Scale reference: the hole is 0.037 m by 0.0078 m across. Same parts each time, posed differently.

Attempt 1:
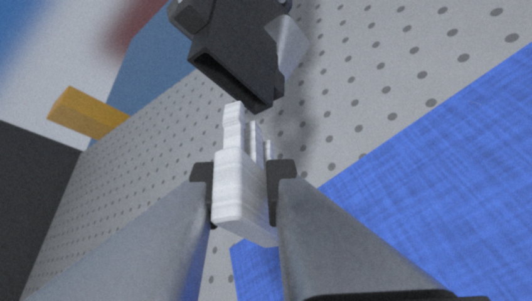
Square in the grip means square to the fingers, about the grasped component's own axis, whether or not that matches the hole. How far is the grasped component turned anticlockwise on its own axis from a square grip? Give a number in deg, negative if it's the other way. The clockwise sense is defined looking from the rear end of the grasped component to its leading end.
23
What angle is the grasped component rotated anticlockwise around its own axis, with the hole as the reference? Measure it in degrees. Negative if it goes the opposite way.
-16
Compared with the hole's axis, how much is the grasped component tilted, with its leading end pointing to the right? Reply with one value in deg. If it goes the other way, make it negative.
-6
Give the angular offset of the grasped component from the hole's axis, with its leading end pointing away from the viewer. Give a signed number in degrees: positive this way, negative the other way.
0
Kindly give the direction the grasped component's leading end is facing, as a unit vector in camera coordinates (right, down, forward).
[-0.04, -0.86, 0.51]

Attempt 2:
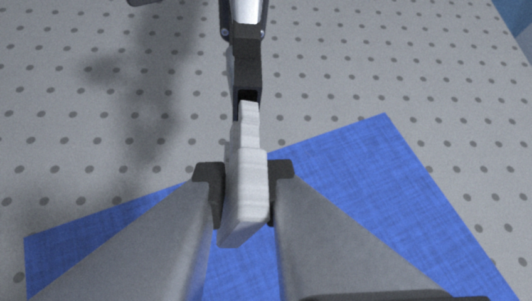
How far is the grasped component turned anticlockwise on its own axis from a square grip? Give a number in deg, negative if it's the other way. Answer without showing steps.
-17
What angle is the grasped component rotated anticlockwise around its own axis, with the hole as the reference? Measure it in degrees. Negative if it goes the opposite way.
-12
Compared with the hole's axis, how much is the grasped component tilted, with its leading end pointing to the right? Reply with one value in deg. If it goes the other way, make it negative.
0
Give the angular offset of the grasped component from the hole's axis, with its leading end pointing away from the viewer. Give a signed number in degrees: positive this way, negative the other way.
0
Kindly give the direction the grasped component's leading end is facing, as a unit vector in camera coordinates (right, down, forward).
[-0.04, -0.87, 0.49]
